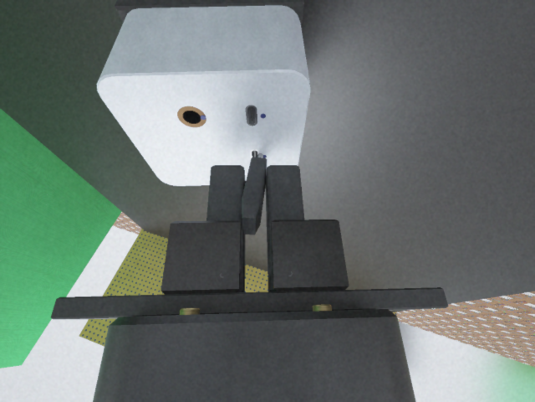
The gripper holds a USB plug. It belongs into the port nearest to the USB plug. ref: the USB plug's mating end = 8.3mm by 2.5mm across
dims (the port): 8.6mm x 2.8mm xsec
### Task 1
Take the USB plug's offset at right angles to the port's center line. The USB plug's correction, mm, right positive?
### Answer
-2 mm
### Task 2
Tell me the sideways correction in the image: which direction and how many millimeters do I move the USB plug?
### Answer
Left, 2 mm
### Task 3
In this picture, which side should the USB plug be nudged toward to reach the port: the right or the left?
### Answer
It should be nudged toward the left.
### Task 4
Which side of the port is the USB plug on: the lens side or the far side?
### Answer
the far side
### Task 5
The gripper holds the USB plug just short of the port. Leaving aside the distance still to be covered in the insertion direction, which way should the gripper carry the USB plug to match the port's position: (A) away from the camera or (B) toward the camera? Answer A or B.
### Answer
B
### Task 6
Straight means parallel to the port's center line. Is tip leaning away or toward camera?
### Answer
away
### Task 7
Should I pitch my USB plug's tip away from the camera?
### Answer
No.
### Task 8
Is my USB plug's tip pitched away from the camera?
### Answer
Yes.
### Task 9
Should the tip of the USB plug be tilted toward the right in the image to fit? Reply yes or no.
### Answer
no
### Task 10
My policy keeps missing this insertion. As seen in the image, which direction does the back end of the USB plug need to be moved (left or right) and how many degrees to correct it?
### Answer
Right, 7 degrees
